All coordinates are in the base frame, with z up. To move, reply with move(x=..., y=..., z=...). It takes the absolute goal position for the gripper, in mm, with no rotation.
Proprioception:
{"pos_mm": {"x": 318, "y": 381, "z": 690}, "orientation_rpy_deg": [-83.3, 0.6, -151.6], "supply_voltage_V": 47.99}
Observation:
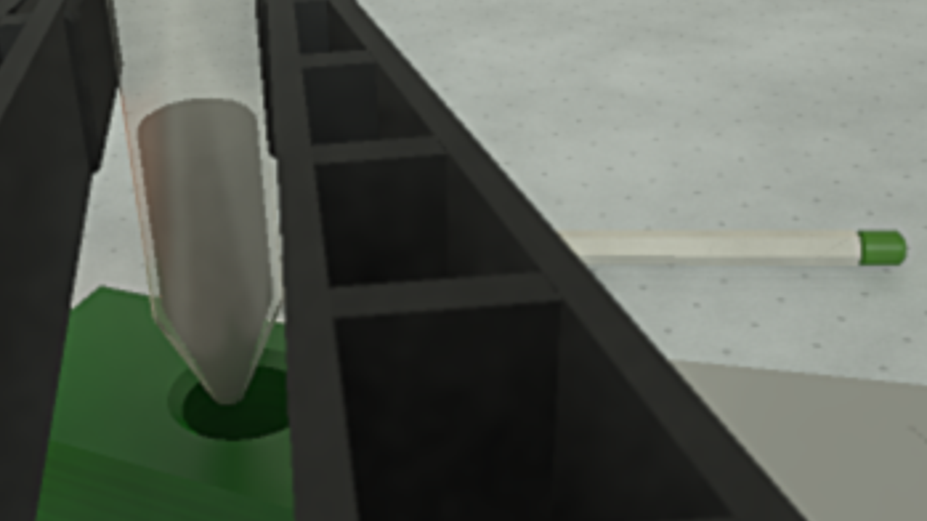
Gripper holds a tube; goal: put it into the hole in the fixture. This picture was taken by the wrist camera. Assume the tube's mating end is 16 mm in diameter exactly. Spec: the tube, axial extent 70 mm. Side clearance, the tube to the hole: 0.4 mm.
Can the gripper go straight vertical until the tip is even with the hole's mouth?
move(x=318, y=381, z=687)
